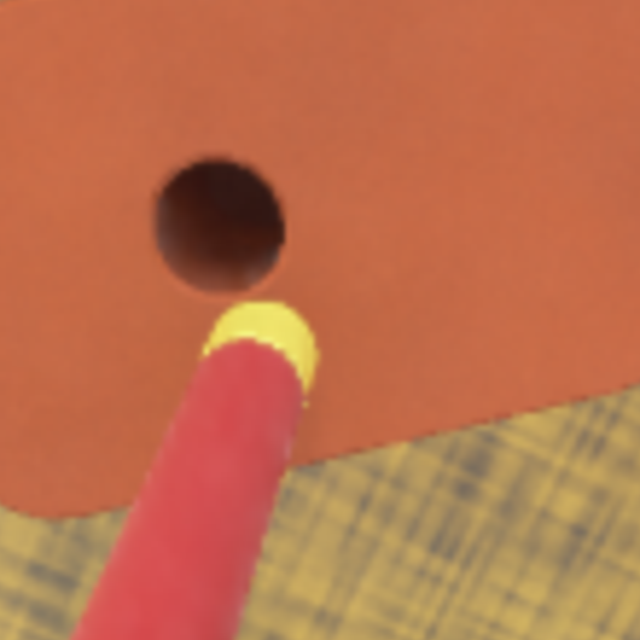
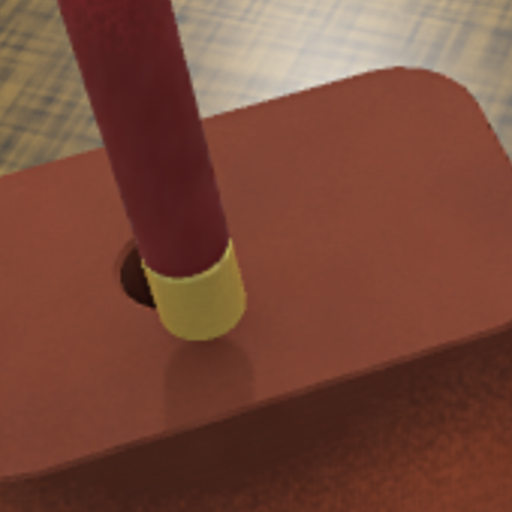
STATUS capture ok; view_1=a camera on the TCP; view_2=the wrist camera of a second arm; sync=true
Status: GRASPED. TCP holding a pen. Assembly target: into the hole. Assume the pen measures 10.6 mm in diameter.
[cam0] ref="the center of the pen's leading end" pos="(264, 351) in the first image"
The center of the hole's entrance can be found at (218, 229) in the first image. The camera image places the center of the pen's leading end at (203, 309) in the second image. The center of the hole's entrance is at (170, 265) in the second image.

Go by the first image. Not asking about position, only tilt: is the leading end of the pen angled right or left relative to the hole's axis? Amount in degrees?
1 degree right
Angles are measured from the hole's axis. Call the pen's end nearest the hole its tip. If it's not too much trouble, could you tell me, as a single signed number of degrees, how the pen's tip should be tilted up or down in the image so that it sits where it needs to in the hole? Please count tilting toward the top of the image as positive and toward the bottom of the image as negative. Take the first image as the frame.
-4°
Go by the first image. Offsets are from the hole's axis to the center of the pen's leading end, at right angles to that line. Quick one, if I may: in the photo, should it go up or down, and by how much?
Up, 11 mm
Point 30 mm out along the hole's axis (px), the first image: (180, 289)
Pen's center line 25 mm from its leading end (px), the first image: (233, 433)
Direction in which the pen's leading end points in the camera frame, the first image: [0.02, -0.49, 0.87]
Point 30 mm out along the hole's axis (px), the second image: (128, 93)
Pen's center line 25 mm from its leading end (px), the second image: (165, 177)
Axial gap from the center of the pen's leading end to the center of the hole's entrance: 4 mm
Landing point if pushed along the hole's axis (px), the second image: (208, 329)
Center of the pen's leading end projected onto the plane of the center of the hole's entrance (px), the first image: (267, 342)
